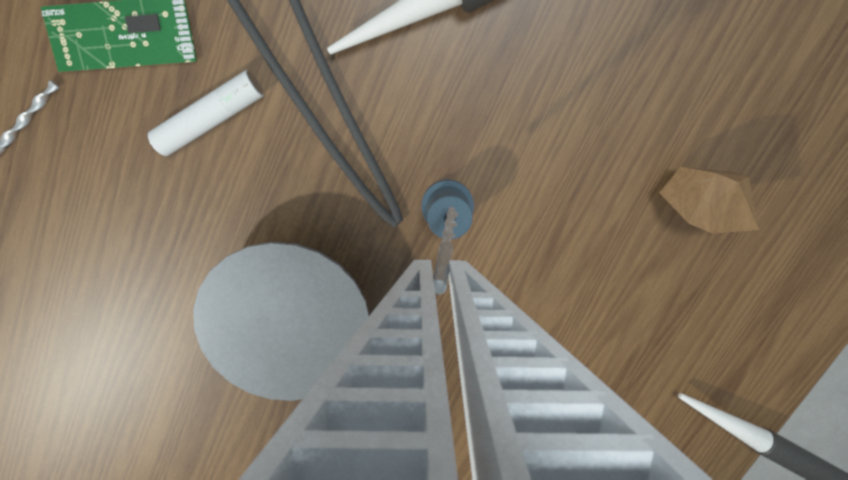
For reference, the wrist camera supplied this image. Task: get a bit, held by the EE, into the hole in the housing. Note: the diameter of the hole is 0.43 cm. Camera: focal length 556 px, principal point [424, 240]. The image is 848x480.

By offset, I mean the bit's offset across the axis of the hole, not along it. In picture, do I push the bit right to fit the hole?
No
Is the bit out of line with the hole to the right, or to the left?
right
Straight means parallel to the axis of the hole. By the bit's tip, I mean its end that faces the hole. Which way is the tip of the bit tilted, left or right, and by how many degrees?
Right, 8 degrees
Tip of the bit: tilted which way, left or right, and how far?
8° to the right
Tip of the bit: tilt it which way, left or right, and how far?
8° to the left
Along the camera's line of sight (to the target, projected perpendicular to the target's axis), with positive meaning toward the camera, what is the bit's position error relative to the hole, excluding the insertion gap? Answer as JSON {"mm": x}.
{"mm": 5}
